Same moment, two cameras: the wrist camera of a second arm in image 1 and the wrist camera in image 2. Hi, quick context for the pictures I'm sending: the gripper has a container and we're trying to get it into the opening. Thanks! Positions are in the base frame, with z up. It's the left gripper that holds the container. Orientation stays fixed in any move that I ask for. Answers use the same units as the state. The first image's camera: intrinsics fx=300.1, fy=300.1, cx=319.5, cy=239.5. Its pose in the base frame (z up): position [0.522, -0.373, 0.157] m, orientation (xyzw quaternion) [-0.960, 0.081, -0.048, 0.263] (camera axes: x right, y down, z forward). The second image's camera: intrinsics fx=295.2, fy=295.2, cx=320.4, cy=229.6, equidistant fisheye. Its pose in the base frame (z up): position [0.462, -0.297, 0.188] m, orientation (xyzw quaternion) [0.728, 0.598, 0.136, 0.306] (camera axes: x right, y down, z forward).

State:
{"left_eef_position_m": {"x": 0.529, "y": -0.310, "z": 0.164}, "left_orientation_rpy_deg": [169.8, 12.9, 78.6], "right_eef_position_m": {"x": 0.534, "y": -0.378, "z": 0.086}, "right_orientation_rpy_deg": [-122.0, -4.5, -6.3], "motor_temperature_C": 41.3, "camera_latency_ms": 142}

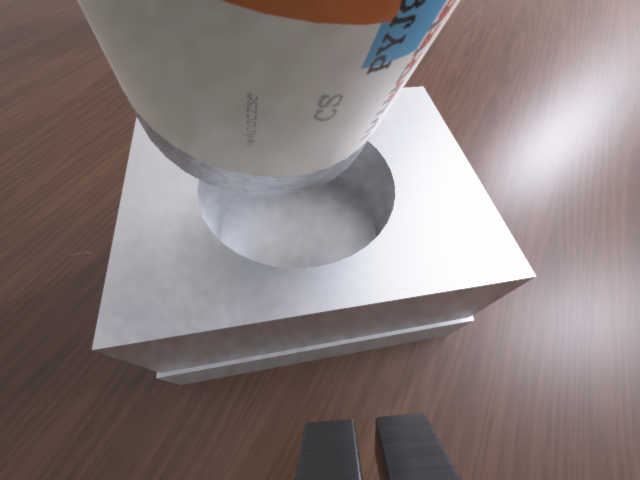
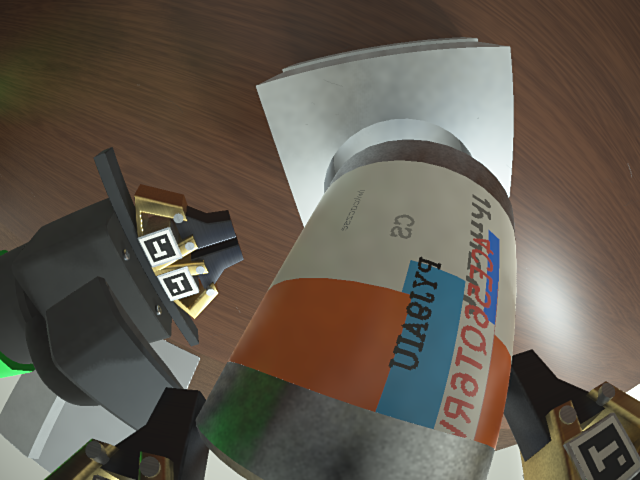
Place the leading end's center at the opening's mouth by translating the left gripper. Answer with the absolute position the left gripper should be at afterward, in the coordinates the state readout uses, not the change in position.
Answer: {"x": 0.539, "y": -0.315, "z": 0.132}
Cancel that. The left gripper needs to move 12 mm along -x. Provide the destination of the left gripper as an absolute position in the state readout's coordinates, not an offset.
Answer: {"x": 0.517, "y": -0.310, "z": 0.164}
